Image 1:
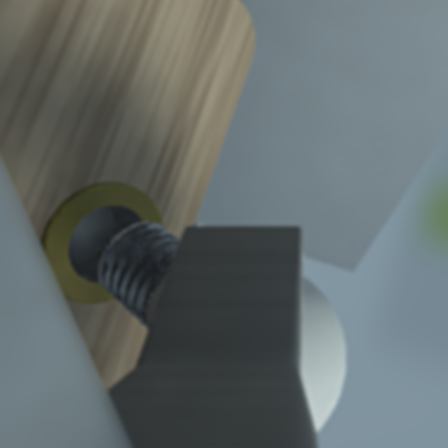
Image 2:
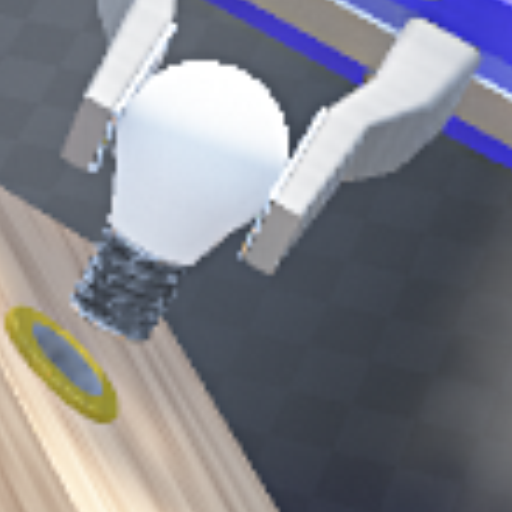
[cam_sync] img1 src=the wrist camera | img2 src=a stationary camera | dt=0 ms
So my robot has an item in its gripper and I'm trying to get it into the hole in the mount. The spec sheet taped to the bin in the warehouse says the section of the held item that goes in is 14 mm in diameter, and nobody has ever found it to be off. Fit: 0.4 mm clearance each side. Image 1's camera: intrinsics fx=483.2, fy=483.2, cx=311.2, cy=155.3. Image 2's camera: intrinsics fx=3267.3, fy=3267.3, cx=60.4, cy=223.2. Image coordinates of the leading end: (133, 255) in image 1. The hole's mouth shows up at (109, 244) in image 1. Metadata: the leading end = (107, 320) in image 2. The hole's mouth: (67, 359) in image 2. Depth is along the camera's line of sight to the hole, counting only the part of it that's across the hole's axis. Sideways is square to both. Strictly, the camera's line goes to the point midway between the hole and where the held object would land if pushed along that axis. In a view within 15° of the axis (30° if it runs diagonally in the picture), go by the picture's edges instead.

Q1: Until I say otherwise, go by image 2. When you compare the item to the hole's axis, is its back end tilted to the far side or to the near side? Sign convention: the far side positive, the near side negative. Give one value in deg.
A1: -1
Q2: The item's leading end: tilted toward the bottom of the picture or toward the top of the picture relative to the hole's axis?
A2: Down
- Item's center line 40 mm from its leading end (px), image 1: (310, 399)
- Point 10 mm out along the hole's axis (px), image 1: (135, 257)
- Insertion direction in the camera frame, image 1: [-0.73, -0.12, 0.67]
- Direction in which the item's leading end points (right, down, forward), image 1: [-0.77, -0.36, 0.52]
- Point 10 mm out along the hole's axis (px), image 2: (113, 314)
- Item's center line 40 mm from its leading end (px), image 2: (234, 89)
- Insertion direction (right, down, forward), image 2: [-0.69, 0.68, 0.25]
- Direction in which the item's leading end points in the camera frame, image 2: [-0.46, 0.85, 0.25]
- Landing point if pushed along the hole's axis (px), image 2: (67, 359)
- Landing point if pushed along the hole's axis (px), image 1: (110, 243)
